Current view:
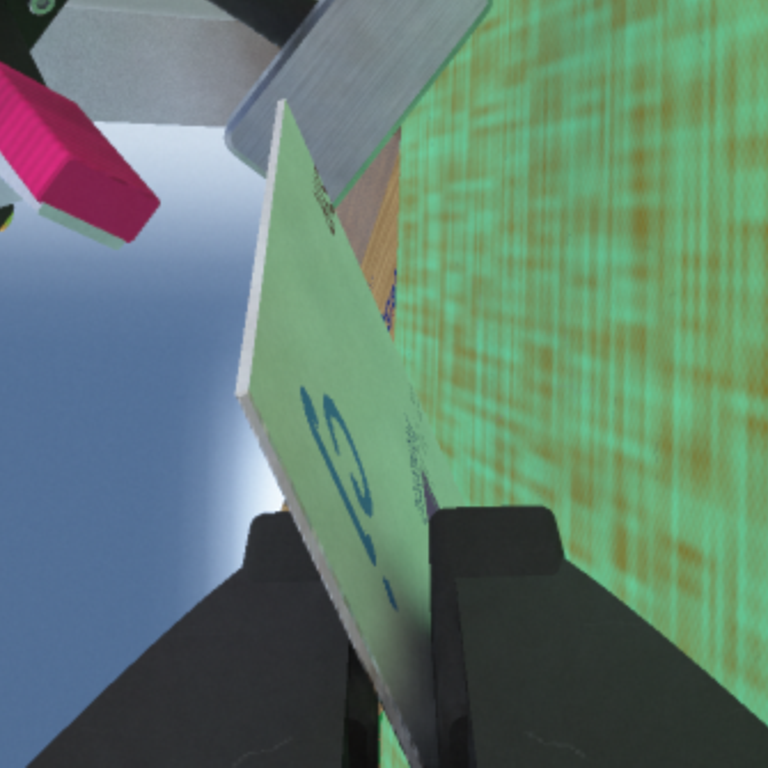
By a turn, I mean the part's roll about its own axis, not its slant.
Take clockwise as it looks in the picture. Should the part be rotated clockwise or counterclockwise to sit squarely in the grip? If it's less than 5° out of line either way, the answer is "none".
Clockwise

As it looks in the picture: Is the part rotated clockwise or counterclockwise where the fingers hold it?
Counterclockwise

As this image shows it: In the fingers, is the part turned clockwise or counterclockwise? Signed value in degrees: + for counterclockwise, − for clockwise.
+21
